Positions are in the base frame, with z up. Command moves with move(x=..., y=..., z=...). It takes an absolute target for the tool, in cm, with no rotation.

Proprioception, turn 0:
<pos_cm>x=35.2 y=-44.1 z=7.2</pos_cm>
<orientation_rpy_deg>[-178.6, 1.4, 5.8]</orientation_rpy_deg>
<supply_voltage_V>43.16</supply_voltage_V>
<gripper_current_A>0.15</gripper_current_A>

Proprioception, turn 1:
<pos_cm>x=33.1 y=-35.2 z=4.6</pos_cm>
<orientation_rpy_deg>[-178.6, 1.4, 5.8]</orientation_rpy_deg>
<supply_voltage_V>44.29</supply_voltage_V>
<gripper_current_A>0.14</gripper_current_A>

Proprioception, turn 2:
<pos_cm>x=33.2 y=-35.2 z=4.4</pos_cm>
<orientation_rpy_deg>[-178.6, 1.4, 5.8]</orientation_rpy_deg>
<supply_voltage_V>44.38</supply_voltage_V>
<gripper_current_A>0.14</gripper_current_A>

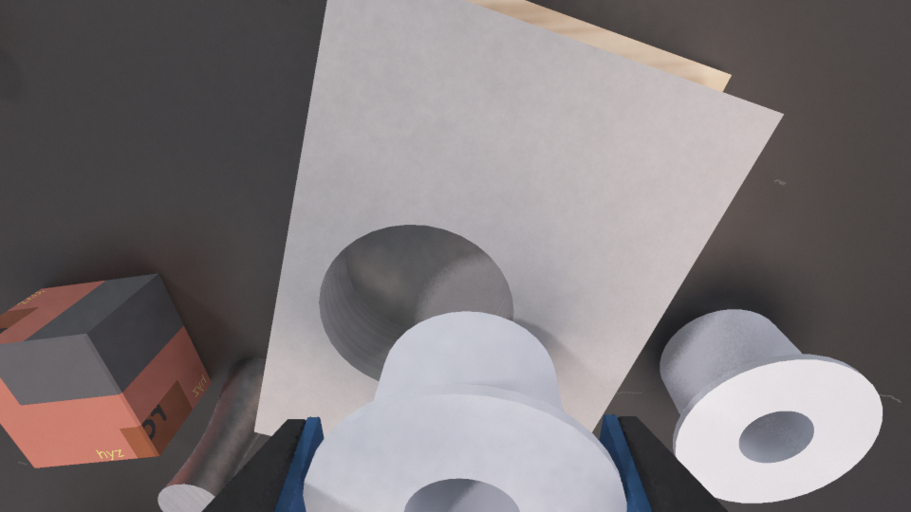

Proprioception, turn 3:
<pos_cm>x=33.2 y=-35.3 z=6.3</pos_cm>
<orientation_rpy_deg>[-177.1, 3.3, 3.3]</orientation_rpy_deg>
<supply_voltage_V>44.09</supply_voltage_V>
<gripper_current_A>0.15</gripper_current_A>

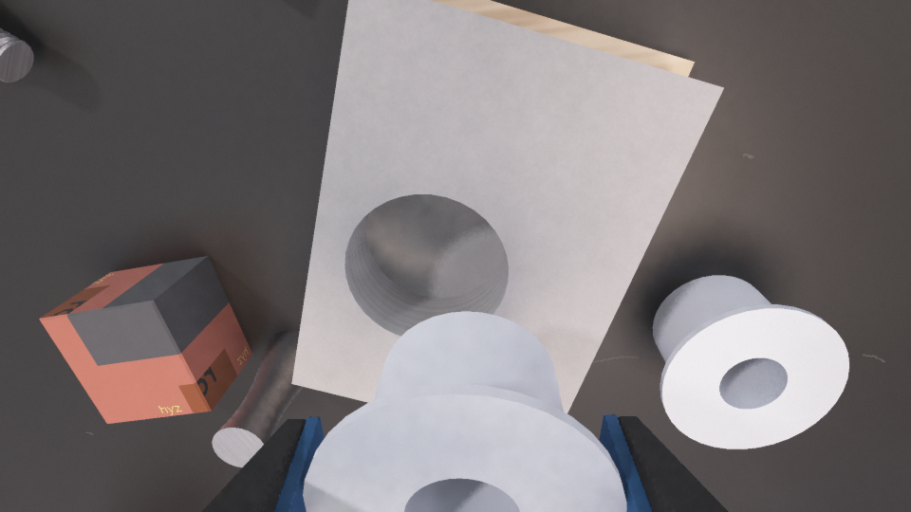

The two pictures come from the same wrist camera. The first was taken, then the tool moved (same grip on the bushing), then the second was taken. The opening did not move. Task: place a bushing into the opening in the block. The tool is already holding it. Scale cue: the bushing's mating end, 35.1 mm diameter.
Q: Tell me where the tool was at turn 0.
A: x=35.2 y=-44.1 z=7.2
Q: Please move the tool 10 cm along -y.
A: move(x=33.2, y=-45.3, z=6.3)
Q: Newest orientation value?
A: [-177.1, 3.3, 3.3]
